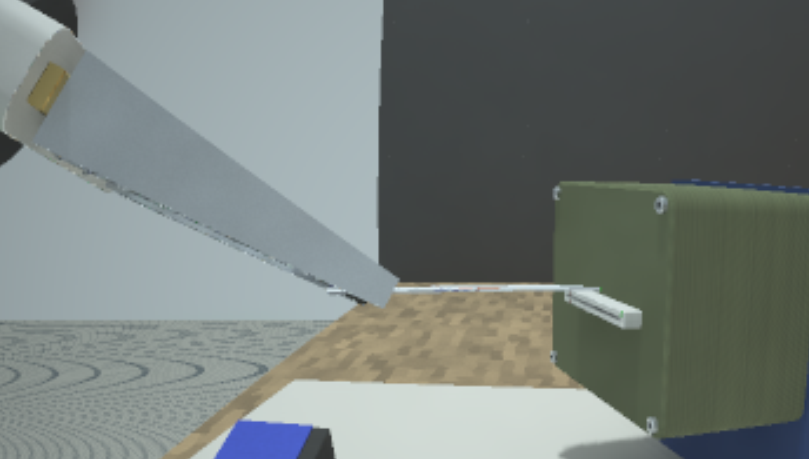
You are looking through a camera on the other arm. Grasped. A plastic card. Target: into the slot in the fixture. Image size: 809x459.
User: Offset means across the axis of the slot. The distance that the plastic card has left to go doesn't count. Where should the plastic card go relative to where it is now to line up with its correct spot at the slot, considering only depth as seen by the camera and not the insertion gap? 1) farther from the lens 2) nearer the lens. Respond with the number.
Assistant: 1
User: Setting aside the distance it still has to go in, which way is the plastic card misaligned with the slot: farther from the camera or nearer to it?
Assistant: Nearer
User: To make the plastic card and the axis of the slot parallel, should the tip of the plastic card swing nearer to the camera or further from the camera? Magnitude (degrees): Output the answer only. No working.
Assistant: further, 1 deg
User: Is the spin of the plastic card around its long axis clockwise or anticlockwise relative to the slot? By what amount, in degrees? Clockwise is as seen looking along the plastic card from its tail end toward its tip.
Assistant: anticlockwise, 7 deg
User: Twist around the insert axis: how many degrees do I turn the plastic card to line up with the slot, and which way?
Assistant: 7°, clockwise
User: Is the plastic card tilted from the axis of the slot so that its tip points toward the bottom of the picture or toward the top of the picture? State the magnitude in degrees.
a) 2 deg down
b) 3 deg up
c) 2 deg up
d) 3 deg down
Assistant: a
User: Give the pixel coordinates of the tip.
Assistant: [573, 287]
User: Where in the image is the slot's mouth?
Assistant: [590, 305]
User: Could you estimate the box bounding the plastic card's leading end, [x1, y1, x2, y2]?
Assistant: [551, 285, 599, 290]
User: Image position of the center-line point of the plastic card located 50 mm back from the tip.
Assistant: [433, 289]
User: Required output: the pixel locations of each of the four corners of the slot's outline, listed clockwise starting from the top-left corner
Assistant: [566, 293], [619, 316], [619, 321], [566, 296]
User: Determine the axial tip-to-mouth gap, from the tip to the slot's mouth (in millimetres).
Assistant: 11.4 mm
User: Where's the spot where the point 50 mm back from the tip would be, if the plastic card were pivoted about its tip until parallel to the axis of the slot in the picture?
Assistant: [434, 293]
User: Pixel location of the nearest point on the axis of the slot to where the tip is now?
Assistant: [562, 307]
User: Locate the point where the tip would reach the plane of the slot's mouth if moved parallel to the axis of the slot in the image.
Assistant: [603, 286]
